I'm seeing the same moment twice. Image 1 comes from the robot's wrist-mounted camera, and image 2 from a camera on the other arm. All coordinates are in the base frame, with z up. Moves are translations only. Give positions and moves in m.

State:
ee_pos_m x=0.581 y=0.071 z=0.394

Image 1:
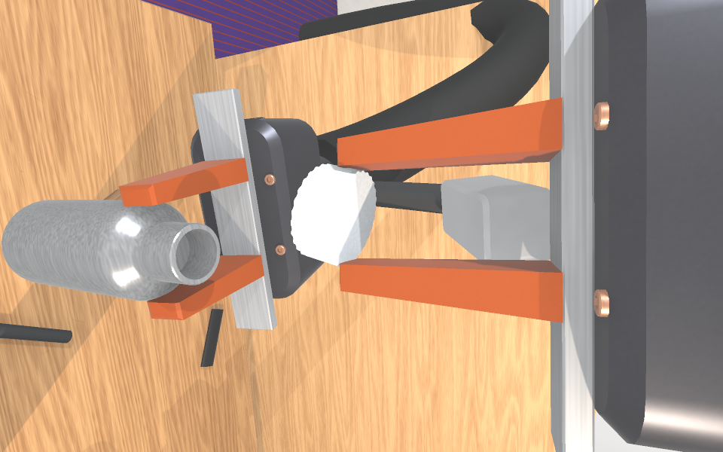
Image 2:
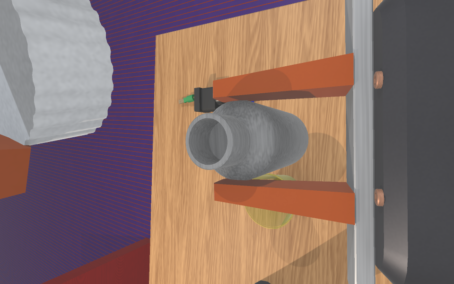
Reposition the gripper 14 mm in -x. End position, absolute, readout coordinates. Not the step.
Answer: x=0.567 y=0.071 z=0.394
